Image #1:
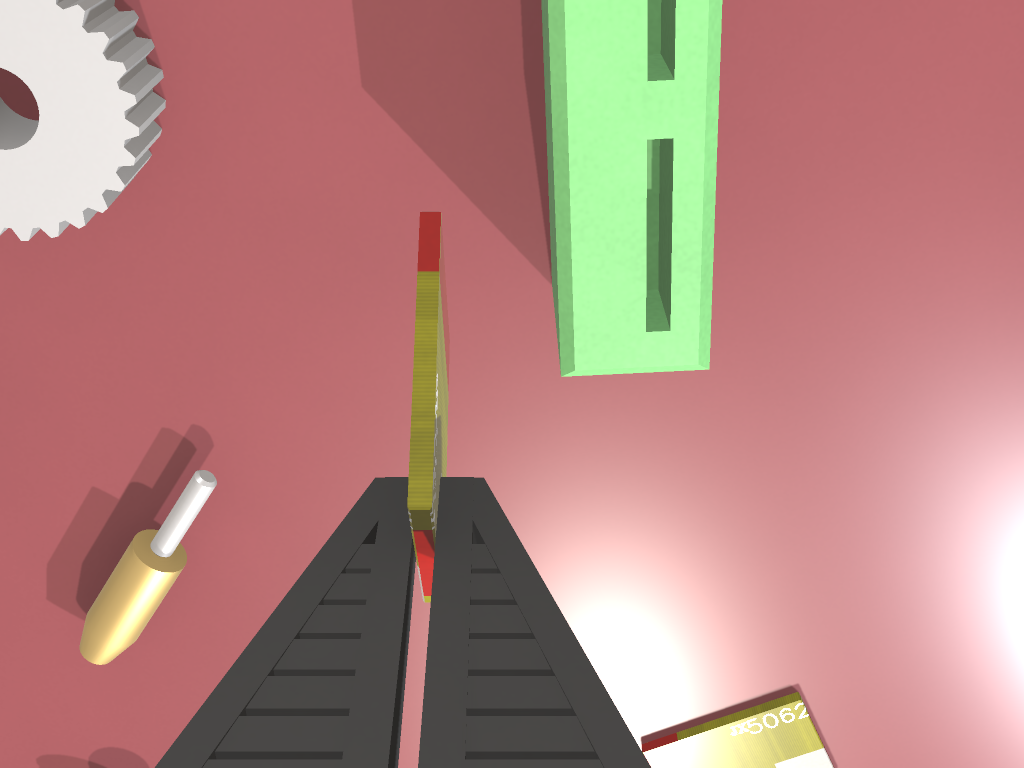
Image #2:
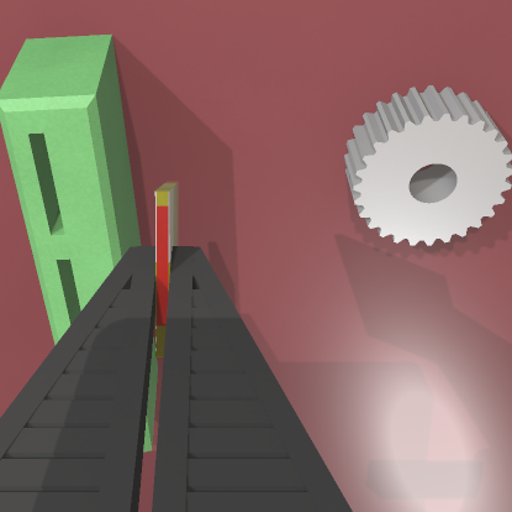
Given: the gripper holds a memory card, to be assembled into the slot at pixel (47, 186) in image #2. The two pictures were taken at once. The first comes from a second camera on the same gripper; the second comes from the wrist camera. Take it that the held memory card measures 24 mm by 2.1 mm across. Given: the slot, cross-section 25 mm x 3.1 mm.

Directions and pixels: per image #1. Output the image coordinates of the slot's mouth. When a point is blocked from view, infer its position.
[659, 239]
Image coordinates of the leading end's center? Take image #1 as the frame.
[436, 280]
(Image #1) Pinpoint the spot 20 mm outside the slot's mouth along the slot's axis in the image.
[682, 309]
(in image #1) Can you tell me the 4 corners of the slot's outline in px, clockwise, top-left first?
[647, 139], [673, 138], [670, 330], [646, 332]
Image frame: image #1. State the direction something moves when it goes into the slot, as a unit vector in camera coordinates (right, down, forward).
[0.00, -0.48, 0.88]
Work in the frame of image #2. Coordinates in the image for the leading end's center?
[173, 245]
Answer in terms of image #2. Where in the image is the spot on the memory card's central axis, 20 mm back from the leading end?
[167, 261]
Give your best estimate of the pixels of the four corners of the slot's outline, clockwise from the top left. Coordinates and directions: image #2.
[28, 133], [43, 133], [65, 234], [50, 235]
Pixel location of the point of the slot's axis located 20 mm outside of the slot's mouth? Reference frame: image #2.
[27, 248]
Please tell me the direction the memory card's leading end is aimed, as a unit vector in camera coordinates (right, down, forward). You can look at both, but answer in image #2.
[0.00, -0.04, 1.00]
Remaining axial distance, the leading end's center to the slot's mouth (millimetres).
16.7 mm
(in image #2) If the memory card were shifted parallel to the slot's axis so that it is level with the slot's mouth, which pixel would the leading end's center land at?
[176, 194]
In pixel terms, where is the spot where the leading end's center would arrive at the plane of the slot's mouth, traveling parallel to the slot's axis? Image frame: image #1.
[442, 224]
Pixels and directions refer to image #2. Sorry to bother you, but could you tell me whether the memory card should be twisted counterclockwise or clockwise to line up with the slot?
Counterclockwise
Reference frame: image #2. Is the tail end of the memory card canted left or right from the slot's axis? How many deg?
7° left
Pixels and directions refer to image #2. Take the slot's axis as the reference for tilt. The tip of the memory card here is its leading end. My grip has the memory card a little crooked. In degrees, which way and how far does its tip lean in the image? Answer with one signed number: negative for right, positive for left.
-7°
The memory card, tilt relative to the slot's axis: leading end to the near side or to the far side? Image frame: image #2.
far side
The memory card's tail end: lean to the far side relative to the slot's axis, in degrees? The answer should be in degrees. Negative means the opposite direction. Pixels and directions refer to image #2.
-31
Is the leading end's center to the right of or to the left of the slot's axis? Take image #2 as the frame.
right
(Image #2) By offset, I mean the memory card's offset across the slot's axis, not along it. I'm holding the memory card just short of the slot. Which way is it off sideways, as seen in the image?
Right.
